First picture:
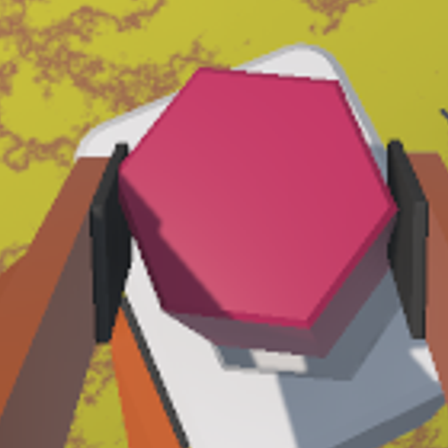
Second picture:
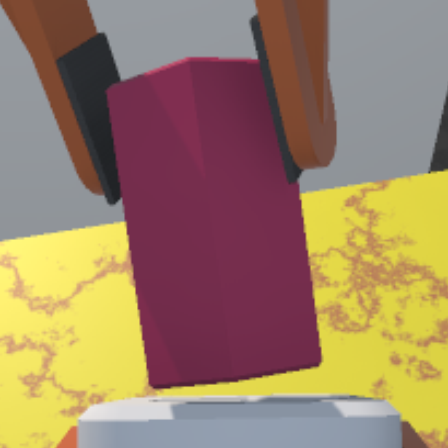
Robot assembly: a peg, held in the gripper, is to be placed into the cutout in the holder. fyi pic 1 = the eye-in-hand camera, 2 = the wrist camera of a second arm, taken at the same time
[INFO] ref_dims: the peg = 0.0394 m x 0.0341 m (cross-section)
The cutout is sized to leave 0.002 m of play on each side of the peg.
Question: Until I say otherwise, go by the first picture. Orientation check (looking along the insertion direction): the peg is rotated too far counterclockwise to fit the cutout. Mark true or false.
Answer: False

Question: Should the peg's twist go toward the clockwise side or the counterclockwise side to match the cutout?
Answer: counterclockwise

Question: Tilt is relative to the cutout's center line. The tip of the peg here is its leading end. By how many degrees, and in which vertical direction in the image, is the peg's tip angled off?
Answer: 7° up

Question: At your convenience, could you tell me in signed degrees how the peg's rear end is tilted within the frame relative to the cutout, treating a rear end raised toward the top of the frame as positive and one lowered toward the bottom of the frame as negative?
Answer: -7°

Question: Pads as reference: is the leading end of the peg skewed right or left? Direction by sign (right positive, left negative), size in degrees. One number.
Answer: 5

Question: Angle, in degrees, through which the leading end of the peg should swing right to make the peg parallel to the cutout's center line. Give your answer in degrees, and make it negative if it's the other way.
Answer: -5

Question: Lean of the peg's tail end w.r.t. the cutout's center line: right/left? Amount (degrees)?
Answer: Left, 5°
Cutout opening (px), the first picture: [295, 267]
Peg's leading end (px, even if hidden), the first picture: [281, 257]
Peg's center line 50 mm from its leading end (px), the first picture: [257, 204]
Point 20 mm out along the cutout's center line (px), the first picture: [298, 237]
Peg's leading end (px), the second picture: [238, 375]
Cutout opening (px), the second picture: [248, 399]
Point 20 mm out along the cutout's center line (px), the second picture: [247, 300]
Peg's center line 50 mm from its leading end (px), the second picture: [204, 130]
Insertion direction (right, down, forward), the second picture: [0.02, 1.00, -0.01]
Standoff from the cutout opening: 4.9 mm
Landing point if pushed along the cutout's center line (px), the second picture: [238, 399]
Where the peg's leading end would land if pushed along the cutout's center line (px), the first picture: [281, 264]
